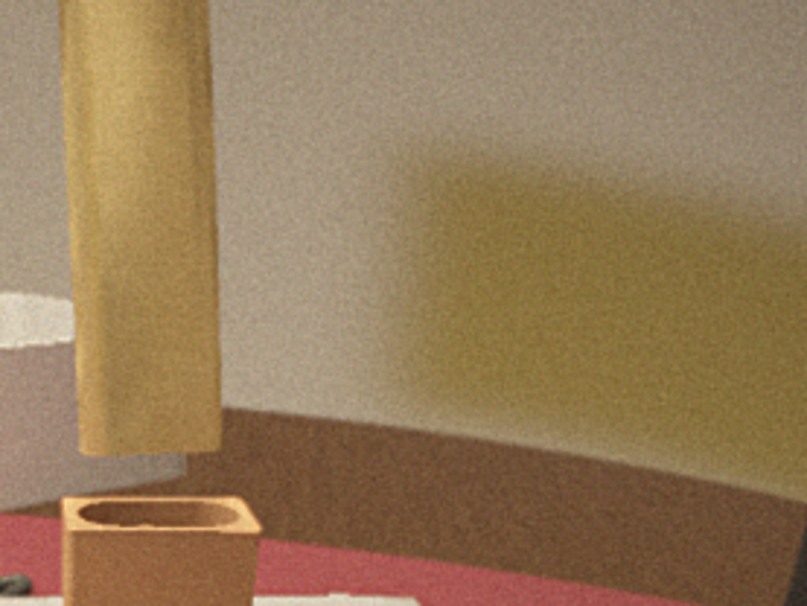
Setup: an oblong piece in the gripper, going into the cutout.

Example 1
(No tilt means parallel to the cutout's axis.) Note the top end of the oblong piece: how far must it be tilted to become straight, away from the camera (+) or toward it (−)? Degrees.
-4°

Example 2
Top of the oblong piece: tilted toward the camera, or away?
Away

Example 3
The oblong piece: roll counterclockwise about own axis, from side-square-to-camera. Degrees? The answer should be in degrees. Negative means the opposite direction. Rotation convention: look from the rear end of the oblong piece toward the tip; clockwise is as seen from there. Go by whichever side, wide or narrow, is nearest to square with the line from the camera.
7

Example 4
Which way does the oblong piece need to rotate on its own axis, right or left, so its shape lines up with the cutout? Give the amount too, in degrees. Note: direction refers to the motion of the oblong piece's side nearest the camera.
right, 1°

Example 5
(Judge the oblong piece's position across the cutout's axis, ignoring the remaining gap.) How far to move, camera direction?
14 mm toward the camera.

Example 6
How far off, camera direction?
14 mm too far from the camera.
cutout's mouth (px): (158, 513)
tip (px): (151, 447)
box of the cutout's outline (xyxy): [77, 500, 239, 526]
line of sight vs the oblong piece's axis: 79°
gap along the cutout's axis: 0.006 m
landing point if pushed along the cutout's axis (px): (150, 484)
